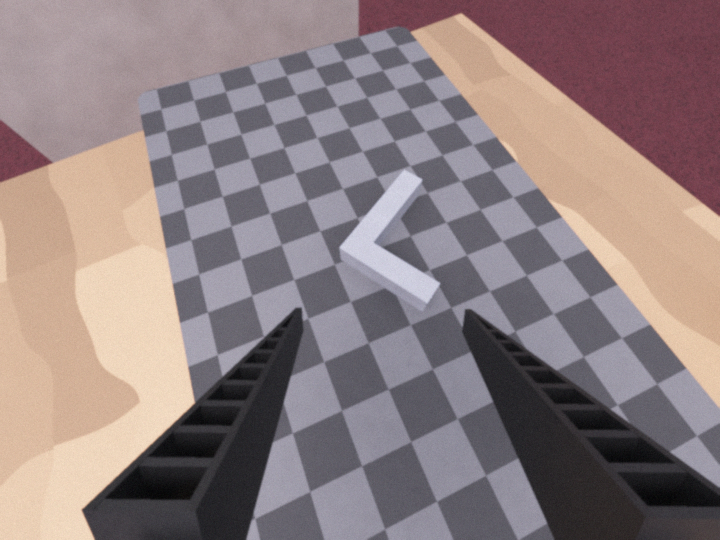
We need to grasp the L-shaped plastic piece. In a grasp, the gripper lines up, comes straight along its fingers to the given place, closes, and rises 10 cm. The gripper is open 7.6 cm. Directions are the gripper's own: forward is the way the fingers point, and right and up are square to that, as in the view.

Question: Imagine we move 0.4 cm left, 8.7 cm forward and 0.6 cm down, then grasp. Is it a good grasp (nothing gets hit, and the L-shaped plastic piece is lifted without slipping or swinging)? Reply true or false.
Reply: false

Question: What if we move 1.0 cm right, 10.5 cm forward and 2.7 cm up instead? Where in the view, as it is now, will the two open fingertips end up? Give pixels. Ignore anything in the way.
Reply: (339, 218) and (440, 219)

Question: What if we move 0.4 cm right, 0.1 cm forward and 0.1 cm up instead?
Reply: (311, 316) and (472, 318)

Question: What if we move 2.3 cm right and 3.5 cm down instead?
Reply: (352, 380) and (500, 382)

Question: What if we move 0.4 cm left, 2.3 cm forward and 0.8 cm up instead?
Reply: (302, 285) and (444, 286)
